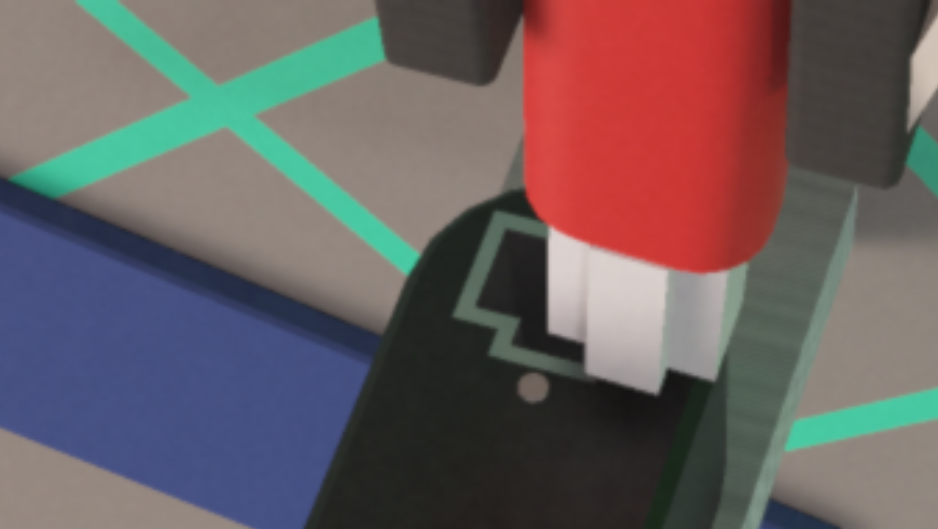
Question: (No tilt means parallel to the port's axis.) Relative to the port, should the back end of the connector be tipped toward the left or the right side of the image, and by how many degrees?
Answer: Toward the left side, 3 degrees

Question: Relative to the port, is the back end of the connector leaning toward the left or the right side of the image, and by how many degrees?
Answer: Toward the right side, 3 degrees

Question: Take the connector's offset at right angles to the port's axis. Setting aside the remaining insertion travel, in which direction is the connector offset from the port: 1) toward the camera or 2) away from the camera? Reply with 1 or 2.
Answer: 1

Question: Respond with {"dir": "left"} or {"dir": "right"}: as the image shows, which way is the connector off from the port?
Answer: {"dir": "right"}

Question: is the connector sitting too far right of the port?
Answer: yes
